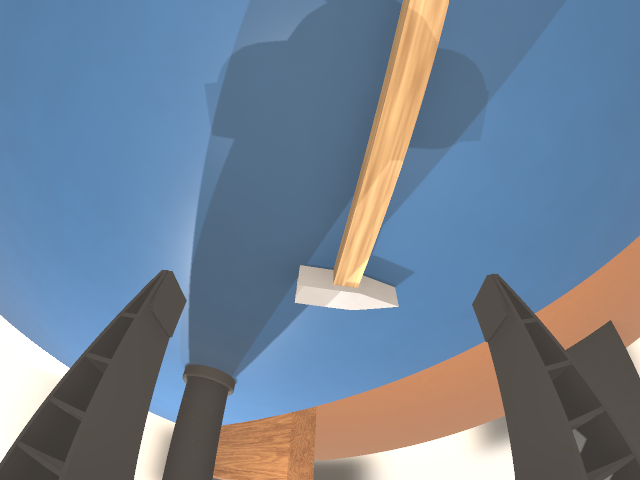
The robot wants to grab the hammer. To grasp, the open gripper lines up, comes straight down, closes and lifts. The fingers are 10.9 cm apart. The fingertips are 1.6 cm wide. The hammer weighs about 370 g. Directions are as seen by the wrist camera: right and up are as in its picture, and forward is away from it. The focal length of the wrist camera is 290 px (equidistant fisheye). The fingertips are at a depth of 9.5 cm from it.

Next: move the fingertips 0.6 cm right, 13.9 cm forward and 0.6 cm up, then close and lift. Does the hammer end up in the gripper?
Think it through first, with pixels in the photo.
Open fingertips: (265, 253) and (397, 254)
Their height above the table: 0.8 cm
Way in: clear.
The fingers overlap it by 1.0 cm from their tips.
Width at the pads: 2.1 cm
Once gripped, the pads press on it head-on.
Weight: about 370 g
Center of mass: (343, 276), 2.3 cm horizontally from the middle of where it's gripped
The pads can hold that.
Answer: Yes
